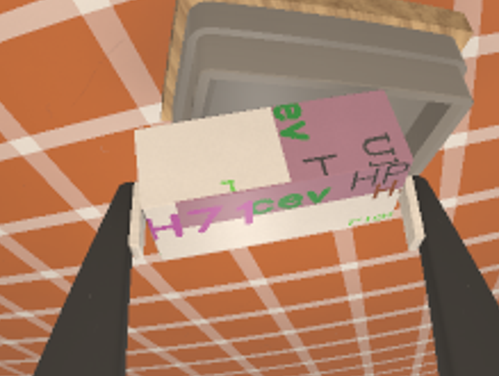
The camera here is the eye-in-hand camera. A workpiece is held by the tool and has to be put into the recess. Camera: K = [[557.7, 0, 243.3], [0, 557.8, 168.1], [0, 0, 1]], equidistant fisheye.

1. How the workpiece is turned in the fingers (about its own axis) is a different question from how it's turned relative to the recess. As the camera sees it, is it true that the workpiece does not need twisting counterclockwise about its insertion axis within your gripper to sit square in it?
Yes
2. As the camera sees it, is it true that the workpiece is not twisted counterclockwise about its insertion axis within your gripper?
No
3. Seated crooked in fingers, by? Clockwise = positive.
-2°
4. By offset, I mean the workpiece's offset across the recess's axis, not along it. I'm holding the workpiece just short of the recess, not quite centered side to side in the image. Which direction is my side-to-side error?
Leftward.
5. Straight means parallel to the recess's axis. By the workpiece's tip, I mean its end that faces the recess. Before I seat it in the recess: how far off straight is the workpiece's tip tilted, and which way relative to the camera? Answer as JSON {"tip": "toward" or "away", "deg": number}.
{"tip": "toward", "deg": 2}
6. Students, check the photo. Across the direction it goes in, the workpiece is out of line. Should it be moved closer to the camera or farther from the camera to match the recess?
Farther
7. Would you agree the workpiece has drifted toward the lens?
Yes
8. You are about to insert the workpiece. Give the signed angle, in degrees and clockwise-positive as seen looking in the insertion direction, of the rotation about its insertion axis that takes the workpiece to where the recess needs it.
+14°
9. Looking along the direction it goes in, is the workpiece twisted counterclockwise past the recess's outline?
Yes.
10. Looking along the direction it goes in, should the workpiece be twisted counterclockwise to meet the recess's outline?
No.
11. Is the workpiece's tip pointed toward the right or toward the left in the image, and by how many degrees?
Toward the left, 6°
